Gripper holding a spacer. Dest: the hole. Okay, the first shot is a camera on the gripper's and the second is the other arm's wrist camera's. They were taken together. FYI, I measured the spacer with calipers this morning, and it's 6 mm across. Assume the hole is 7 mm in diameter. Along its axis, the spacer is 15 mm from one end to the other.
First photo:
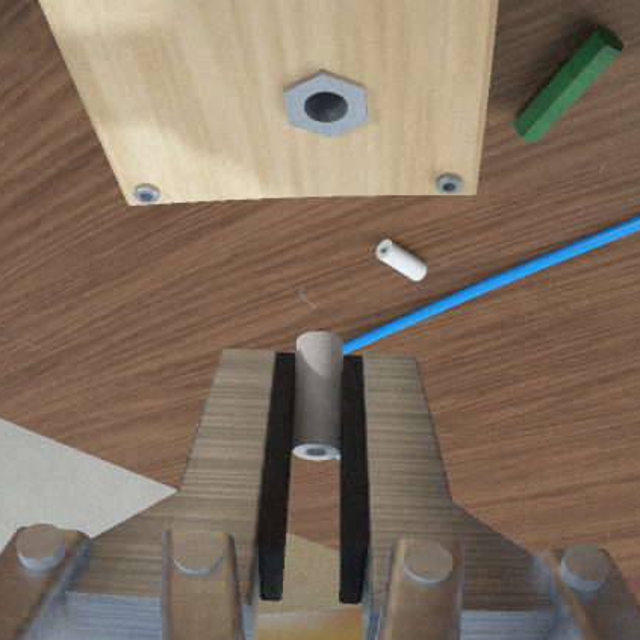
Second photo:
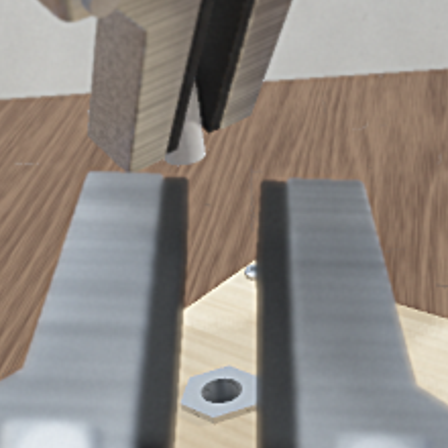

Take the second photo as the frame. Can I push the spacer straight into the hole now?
Yes. It's lined up and straight, so push it straight in.
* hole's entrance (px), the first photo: [326, 107]
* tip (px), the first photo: [319, 342]
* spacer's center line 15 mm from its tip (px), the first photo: [315, 450]
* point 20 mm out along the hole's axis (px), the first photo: [323, 204]
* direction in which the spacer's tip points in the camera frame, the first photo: [0.05, -0.92, 0.38]
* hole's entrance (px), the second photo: [221, 390]
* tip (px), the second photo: [185, 156]
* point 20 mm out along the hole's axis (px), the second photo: [205, 287]
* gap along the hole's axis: 43 mm
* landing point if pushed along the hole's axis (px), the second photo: [220, 390]
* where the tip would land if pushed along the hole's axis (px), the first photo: [326, 108]
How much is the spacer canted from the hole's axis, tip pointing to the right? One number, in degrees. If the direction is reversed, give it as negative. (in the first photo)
0
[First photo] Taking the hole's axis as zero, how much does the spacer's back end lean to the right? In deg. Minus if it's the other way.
0
